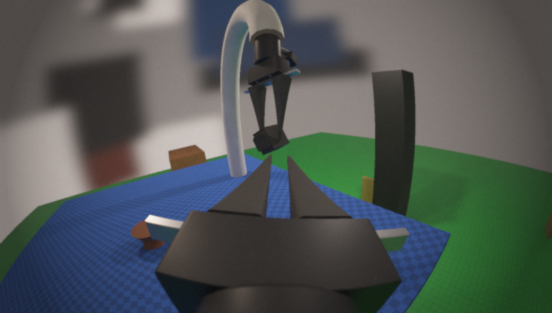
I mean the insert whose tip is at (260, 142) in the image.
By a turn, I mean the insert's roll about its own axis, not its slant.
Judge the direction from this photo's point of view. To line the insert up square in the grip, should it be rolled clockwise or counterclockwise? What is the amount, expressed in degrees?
clockwise, 18°

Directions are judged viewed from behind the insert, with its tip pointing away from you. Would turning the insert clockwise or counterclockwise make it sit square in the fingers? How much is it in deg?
counterclockwise, 18°

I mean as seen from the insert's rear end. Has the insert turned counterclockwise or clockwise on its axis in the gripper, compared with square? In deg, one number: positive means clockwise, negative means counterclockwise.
+18
